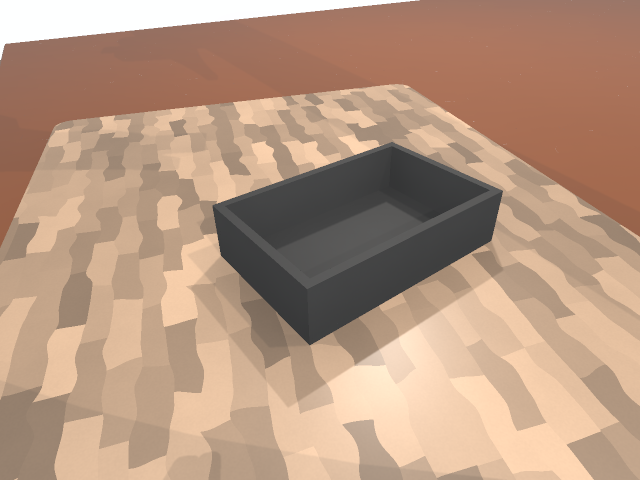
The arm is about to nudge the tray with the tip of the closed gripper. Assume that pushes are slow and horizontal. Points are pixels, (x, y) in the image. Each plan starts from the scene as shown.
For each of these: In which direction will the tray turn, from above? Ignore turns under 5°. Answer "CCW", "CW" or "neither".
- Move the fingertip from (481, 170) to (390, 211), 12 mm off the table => neither
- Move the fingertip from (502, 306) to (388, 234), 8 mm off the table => CCW
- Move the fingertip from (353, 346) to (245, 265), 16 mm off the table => CW
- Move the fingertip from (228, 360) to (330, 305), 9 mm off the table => CCW
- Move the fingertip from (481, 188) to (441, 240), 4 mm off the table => CW
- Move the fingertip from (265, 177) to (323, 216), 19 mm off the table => CCW
